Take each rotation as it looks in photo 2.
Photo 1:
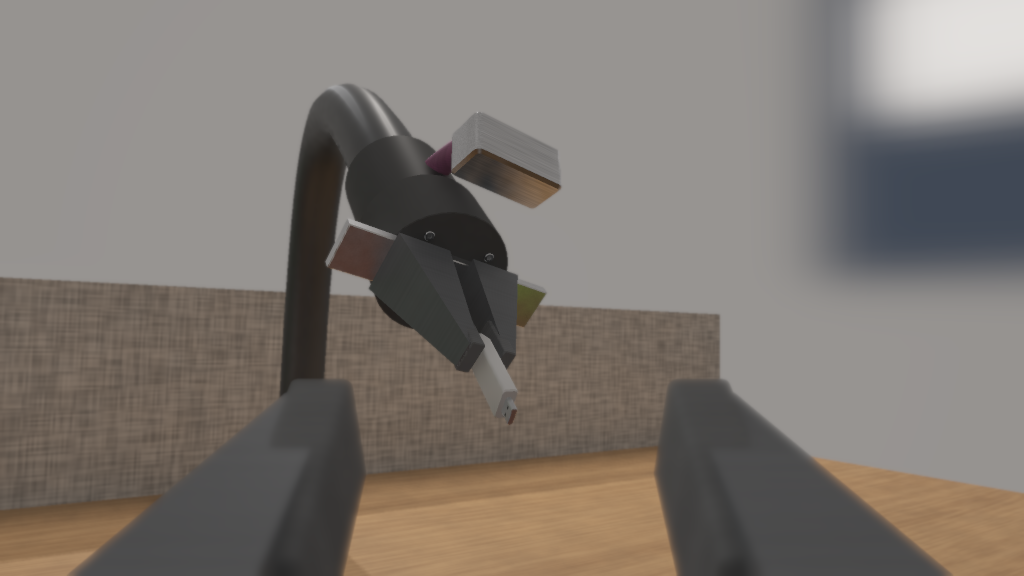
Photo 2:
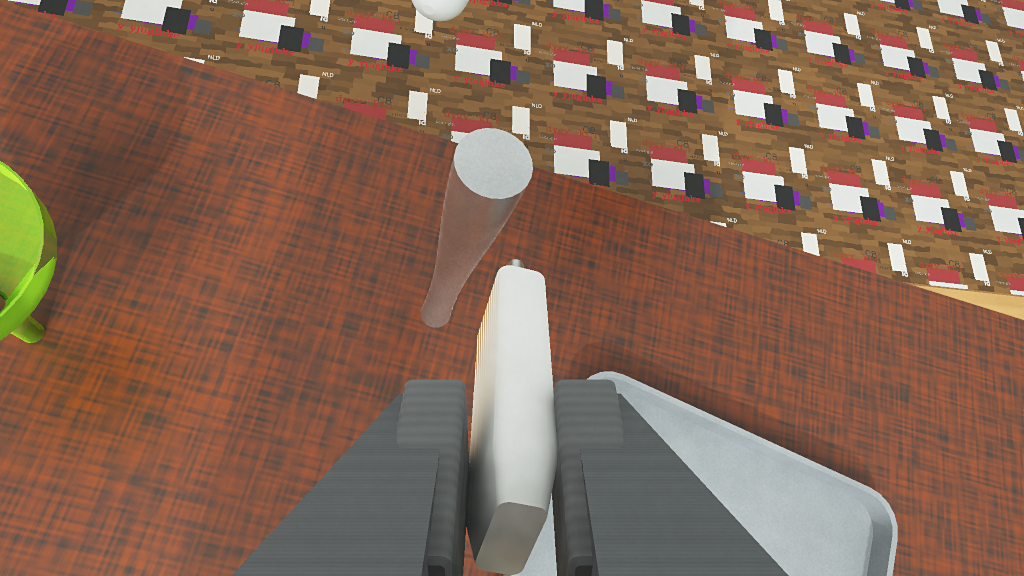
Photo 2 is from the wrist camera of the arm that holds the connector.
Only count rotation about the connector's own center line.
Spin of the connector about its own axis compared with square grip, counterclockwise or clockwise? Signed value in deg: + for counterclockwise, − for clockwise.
-16

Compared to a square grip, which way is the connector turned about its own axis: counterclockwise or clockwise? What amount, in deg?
16° clockwise

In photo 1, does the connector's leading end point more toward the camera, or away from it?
Toward
